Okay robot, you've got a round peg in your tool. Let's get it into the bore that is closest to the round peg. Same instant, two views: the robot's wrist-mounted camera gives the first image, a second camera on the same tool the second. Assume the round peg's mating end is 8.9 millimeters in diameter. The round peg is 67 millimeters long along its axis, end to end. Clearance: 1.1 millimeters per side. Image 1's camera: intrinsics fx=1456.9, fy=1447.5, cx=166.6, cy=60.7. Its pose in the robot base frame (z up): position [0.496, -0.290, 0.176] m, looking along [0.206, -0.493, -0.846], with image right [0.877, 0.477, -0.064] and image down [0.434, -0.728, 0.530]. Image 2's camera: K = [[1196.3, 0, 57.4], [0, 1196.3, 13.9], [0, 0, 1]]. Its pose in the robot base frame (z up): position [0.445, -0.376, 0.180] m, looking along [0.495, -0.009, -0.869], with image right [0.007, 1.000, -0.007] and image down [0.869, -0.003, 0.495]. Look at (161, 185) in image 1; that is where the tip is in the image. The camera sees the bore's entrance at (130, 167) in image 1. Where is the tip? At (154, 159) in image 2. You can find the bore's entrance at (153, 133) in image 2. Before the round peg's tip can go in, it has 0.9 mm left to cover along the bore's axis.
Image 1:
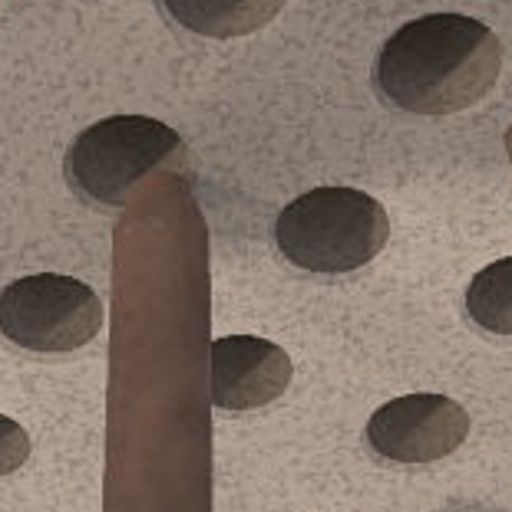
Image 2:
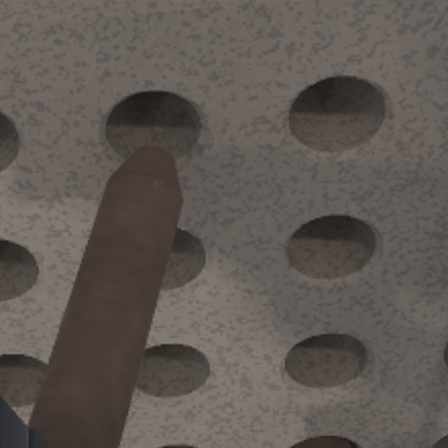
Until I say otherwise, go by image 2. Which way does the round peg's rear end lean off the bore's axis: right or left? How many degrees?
Left, 17°
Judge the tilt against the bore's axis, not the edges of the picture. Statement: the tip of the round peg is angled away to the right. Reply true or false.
true
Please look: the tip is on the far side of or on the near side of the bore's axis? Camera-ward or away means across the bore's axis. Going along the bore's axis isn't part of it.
Far side
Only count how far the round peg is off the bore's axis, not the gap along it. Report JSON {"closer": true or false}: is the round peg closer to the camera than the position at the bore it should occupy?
{"closer": false}
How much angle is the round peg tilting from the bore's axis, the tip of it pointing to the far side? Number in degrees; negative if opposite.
-6
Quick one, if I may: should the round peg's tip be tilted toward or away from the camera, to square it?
Away
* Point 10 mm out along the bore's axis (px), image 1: (127, 237)
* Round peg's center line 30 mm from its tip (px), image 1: (157, 497)
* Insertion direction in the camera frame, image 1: [0.00, -0.55, 0.83]
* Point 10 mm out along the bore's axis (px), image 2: (159, 192)
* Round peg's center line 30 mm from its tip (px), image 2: (88, 384)
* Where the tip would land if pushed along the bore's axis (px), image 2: (154, 154)
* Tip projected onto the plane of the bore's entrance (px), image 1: (161, 179)
